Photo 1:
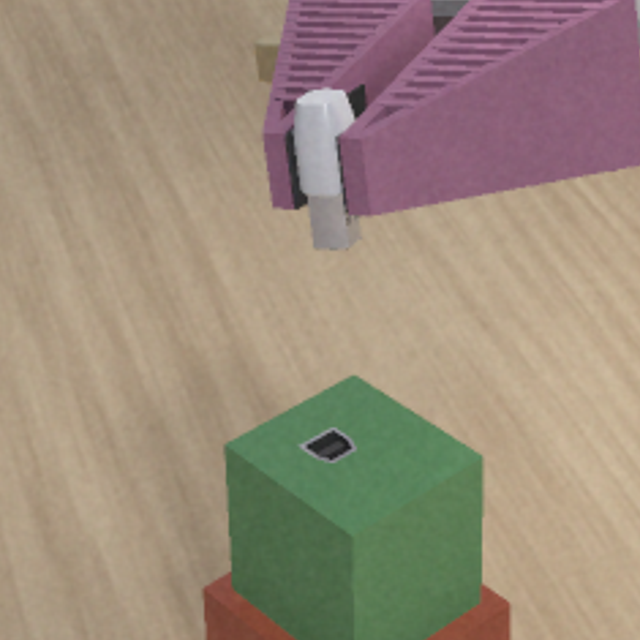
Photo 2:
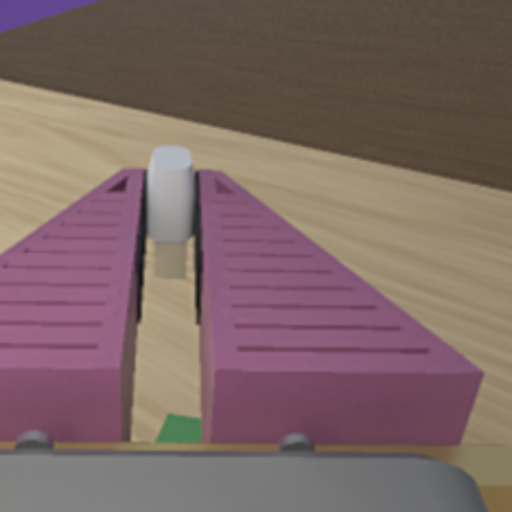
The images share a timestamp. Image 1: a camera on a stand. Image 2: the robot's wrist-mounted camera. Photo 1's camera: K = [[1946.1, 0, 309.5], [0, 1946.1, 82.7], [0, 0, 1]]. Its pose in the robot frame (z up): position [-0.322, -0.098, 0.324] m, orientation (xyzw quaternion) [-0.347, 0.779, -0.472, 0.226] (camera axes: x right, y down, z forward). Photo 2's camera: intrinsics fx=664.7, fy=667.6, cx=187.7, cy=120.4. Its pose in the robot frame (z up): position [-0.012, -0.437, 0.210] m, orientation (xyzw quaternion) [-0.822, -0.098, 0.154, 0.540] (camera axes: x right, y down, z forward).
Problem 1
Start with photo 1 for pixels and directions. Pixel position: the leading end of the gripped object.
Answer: (339, 242)
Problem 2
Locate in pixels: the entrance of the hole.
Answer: (330, 446)
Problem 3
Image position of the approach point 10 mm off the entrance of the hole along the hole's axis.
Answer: (329, 409)
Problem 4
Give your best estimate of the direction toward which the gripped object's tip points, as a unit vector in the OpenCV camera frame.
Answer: [0.12, 0.95, 0.28]
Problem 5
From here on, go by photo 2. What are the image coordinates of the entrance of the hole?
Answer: (236, 477)
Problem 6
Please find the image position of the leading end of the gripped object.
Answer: (169, 268)
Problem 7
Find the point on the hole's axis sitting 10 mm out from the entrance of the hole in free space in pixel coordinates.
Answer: (231, 448)
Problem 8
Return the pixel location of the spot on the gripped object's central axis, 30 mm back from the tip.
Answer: (171, 160)
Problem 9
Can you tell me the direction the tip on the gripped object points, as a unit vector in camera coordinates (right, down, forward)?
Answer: [-0.03, 0.88, 0.47]
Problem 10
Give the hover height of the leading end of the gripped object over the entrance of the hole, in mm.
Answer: 59.1 mm
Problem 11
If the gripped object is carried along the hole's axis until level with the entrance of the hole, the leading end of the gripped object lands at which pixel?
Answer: (204, 452)
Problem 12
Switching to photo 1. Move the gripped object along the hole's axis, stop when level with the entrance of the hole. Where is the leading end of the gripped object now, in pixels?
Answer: (344, 479)
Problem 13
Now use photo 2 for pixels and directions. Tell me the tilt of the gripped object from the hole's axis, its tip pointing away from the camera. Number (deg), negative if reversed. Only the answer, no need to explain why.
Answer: 7
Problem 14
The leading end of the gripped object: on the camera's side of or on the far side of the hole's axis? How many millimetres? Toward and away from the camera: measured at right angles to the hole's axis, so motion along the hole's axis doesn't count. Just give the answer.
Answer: Far side, 9.5 mm
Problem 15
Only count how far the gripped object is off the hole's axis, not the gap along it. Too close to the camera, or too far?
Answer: Too far.
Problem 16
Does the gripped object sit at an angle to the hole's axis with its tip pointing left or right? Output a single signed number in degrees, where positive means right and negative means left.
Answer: -9
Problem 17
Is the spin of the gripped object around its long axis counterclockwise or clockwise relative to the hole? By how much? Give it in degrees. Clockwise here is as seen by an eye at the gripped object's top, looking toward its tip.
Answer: Counterclockwise, 22°
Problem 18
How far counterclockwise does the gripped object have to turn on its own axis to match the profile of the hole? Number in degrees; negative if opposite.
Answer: -22
